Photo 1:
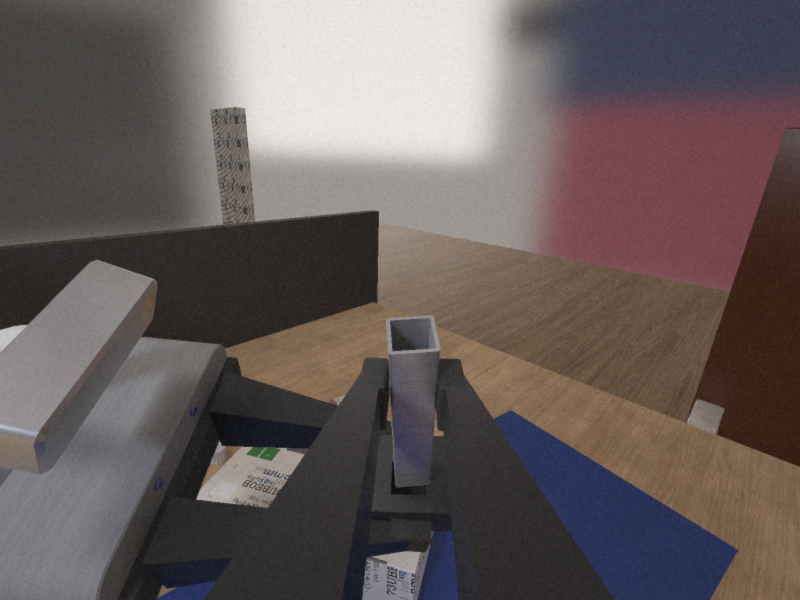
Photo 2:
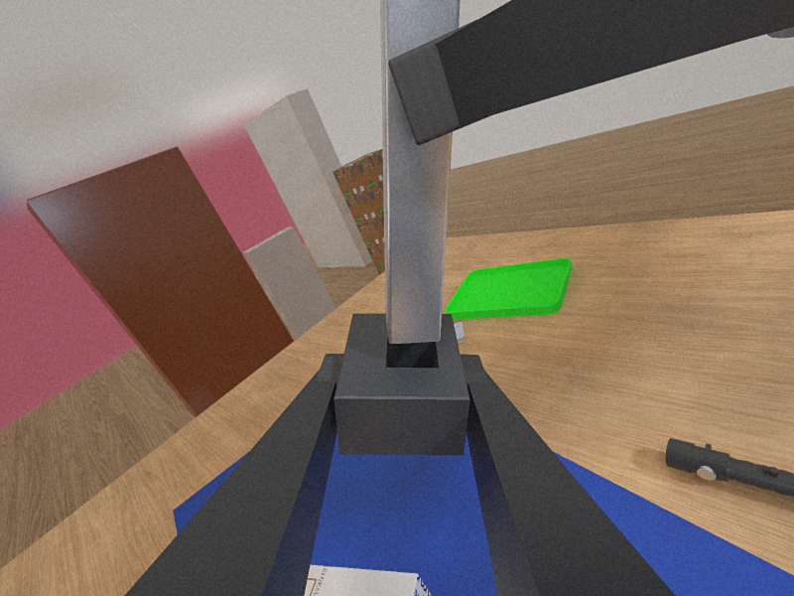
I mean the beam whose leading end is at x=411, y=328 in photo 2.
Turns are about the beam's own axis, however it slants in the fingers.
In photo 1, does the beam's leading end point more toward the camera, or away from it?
Away

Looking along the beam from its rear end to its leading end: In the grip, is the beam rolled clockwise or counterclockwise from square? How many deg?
6 degrees counterclockwise

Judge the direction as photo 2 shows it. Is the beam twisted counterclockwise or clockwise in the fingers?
Counterclockwise

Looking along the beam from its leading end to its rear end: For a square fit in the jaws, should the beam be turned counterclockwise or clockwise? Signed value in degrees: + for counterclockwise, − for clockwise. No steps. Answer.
6
